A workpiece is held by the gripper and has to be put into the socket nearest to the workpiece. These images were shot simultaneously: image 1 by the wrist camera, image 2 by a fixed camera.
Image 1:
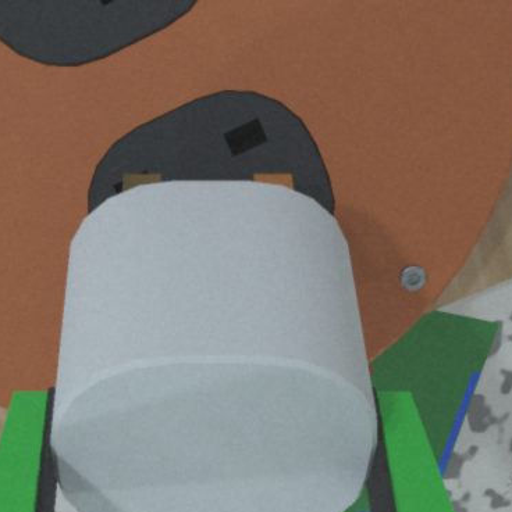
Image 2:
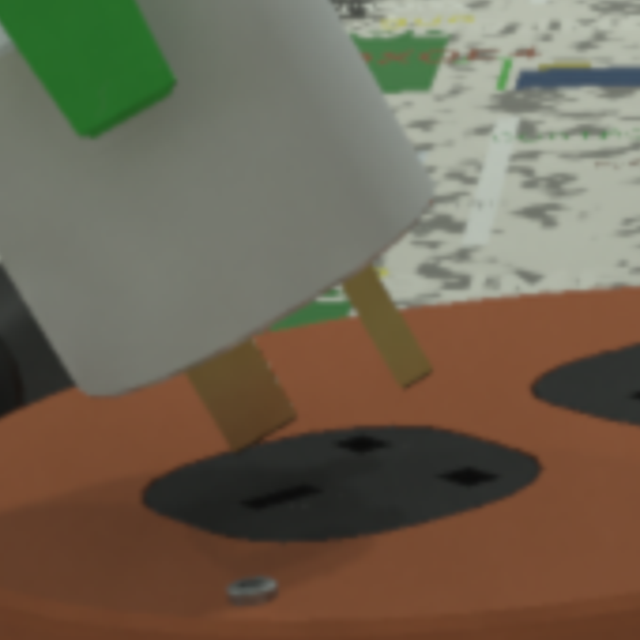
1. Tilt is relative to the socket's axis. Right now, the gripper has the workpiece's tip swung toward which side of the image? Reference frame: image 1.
Right
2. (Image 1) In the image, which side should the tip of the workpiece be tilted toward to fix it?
Left
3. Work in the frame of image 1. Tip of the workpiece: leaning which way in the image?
Right
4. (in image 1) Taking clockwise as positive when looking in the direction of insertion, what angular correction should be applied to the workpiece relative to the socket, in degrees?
-25°
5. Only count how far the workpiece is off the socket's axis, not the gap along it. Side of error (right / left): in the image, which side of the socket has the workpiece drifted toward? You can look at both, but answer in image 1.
Left
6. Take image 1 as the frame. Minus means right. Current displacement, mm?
1.3 mm
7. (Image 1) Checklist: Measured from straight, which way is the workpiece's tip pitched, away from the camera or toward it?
The tip is pitched 23° toward the camera.
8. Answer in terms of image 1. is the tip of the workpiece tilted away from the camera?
no
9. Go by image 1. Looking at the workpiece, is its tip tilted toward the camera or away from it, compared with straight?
toward
